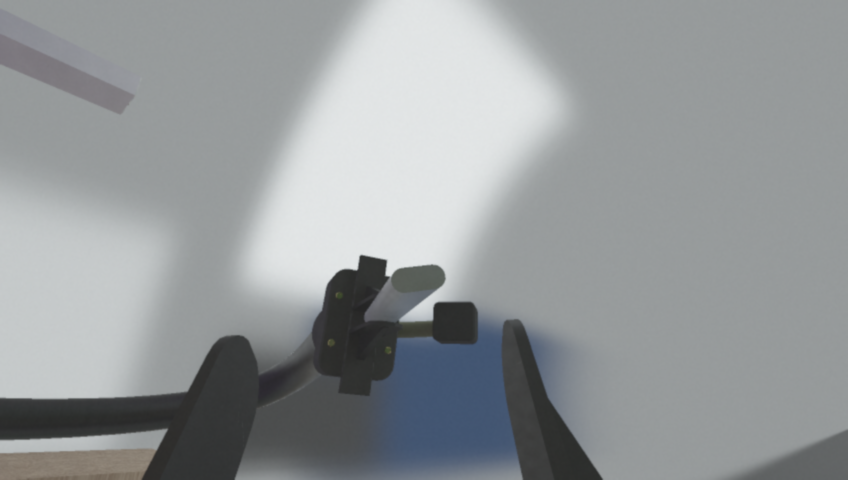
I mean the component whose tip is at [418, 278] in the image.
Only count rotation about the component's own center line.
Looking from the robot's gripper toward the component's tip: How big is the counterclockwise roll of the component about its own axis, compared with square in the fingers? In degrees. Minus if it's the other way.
-16
